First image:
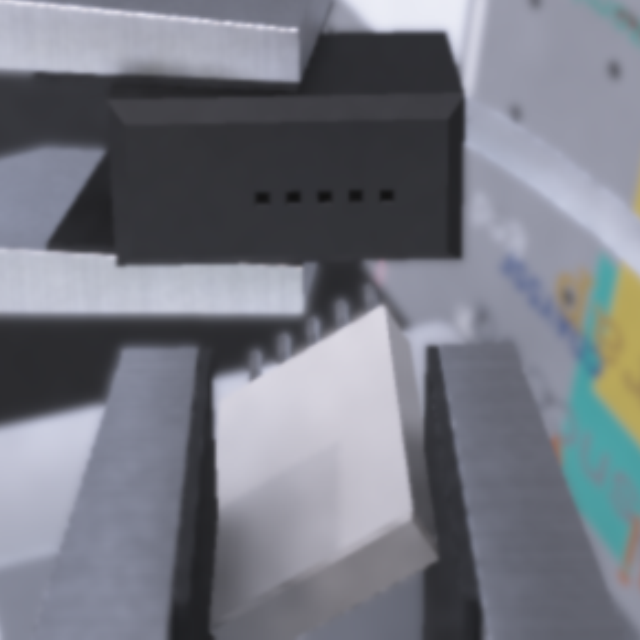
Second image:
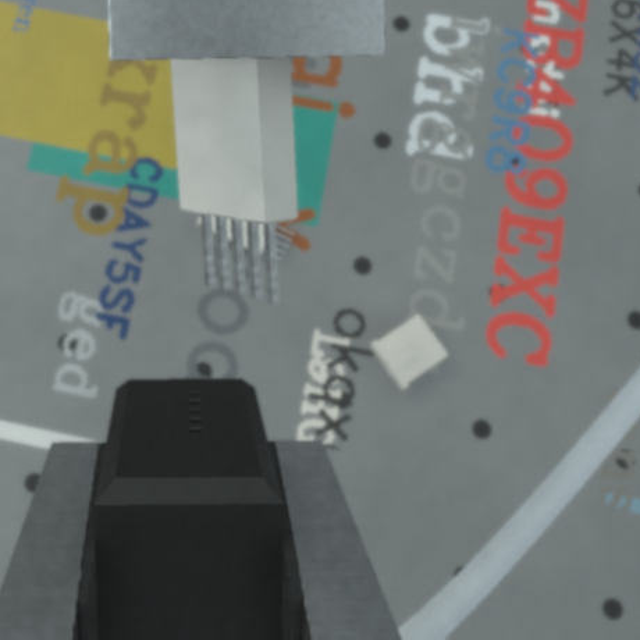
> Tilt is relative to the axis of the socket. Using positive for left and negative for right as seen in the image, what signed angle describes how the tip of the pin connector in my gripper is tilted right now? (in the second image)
-3°

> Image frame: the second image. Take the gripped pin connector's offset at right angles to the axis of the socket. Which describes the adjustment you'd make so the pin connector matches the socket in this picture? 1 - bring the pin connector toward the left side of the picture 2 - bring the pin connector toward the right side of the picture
1

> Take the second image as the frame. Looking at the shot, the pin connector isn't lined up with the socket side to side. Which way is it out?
Right

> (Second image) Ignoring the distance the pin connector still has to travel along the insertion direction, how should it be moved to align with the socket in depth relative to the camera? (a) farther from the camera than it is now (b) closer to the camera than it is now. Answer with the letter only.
a
